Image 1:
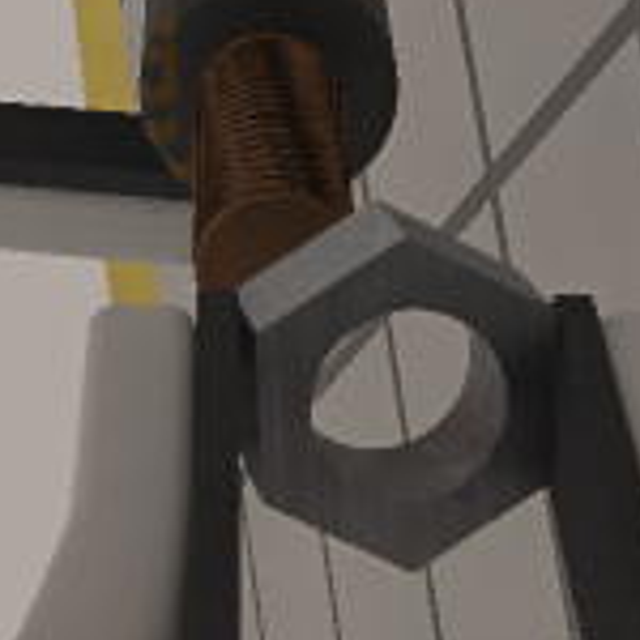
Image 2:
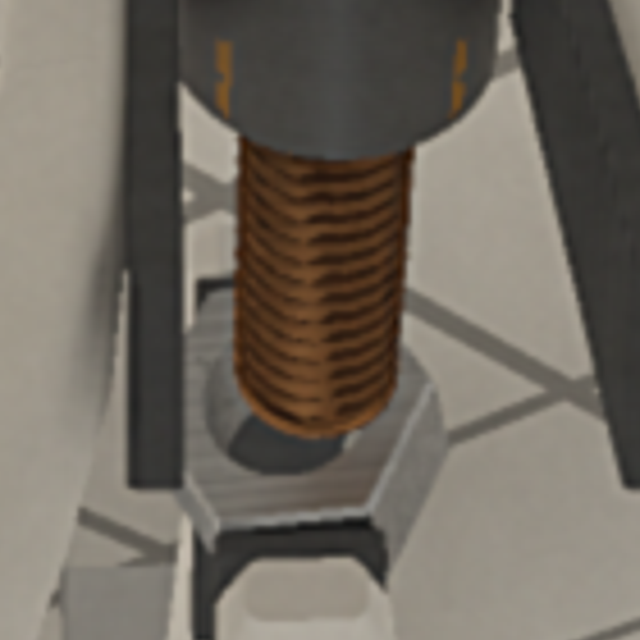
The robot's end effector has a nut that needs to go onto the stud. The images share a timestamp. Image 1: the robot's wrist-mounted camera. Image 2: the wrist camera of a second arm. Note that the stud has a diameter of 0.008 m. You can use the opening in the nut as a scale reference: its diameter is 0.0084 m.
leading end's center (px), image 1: (377, 358)
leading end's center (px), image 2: (286, 396)
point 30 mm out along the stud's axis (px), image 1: (290, 632)

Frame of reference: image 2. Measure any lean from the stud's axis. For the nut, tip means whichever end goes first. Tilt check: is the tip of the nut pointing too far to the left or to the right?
left

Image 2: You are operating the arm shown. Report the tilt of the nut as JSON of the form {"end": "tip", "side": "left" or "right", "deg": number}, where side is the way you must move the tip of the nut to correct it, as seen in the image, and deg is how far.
{"end": "tip", "side": "right", "deg": 9}

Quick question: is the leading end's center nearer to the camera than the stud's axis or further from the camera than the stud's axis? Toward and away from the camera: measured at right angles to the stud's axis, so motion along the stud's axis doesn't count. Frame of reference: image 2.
further

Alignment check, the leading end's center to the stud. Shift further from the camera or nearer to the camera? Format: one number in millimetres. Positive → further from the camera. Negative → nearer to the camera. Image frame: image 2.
-4.3
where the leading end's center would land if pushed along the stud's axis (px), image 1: (369, 284)
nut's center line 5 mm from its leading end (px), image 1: (400, 393)
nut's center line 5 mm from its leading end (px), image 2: (300, 447)
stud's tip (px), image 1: (275, 268)
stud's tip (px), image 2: (315, 371)
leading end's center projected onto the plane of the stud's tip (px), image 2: (290, 296)

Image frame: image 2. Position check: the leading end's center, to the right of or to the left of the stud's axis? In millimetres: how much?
1.3 mm left

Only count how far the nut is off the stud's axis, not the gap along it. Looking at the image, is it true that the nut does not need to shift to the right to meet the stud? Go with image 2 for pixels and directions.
No

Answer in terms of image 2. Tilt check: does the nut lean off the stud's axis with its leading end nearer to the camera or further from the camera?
nearer

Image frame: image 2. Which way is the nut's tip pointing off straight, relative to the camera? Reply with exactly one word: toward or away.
toward
